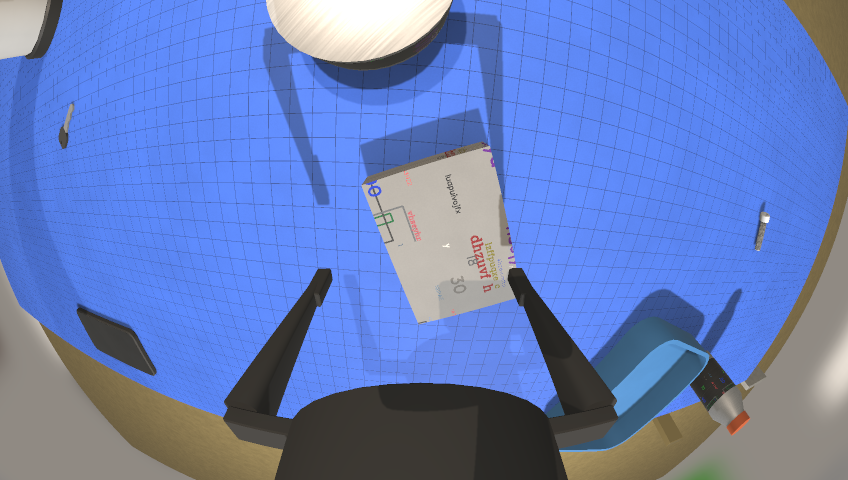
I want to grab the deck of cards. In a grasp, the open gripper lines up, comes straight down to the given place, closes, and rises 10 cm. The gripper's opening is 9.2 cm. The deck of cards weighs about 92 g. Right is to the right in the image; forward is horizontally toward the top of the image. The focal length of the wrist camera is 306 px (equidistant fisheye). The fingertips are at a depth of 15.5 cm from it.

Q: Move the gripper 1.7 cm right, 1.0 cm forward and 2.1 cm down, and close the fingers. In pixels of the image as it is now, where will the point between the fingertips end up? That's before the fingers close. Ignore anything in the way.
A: [450, 240]

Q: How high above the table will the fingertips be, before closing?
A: 1.2 cm

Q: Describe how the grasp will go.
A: It's held firmly, and lifts cleanly.

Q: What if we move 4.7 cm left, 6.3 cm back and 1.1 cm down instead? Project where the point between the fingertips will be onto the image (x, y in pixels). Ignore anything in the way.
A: [350, 346]

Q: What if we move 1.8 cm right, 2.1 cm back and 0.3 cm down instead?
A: [453, 304]

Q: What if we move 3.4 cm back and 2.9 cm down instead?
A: [420, 296]

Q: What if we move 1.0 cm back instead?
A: [420, 290]
